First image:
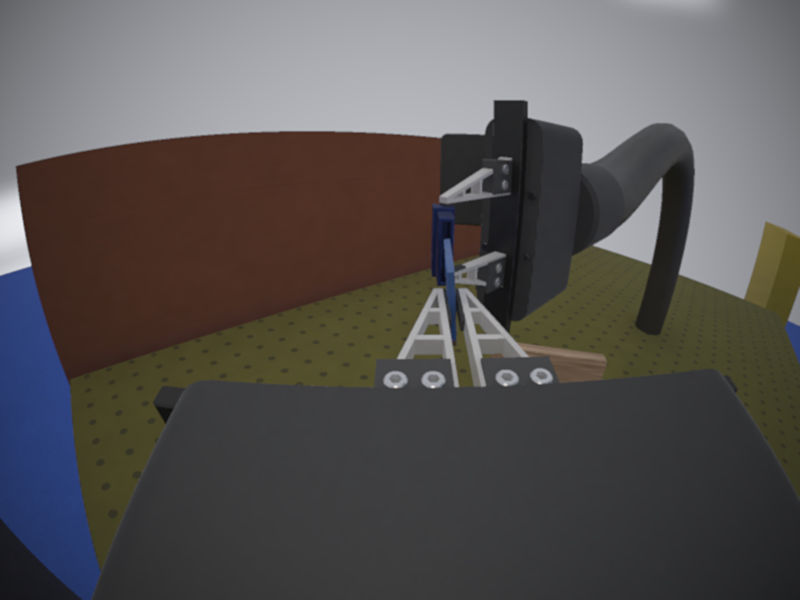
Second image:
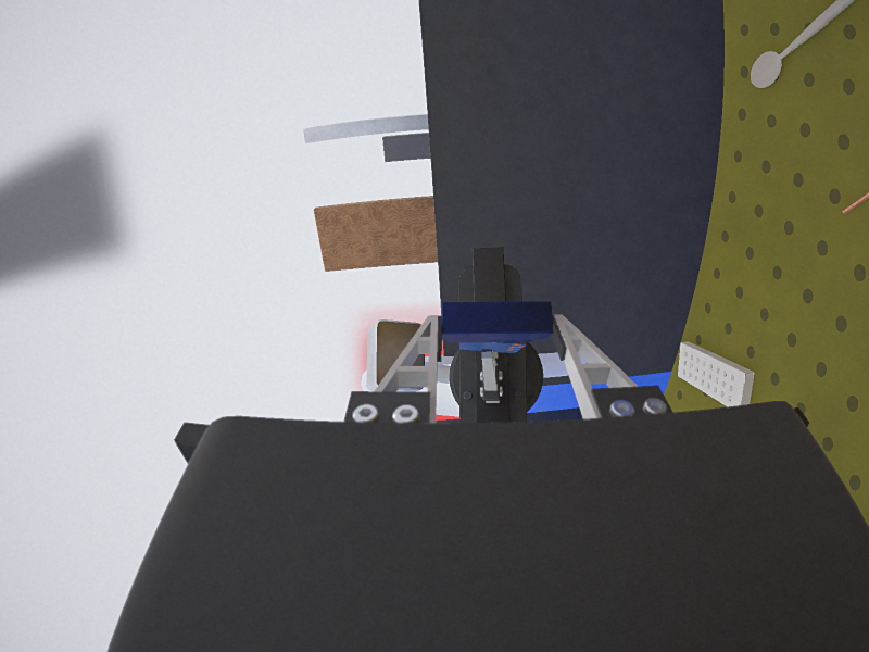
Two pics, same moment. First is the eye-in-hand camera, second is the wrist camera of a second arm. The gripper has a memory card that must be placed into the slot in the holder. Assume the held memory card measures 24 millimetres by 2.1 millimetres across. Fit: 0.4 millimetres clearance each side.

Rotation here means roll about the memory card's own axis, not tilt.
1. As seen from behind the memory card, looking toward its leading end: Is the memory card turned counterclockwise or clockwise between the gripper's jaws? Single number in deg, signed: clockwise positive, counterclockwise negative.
-5
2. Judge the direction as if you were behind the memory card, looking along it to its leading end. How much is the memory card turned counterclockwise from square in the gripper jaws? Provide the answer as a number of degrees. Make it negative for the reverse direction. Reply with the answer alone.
5
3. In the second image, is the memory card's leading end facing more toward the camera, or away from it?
Toward
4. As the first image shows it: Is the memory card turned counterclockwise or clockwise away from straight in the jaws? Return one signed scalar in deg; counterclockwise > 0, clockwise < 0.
5
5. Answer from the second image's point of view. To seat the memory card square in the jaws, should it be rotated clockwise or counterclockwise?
Counterclockwise
